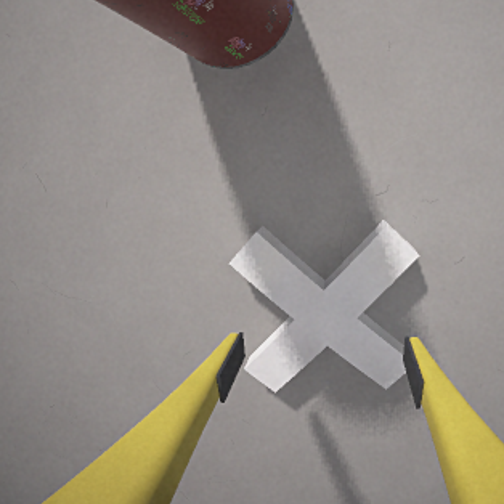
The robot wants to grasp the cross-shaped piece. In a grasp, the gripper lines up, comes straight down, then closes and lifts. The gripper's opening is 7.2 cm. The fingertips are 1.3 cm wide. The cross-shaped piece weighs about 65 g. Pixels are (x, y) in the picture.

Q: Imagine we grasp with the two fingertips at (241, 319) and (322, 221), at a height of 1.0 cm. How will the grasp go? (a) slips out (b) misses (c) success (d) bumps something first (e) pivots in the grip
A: c
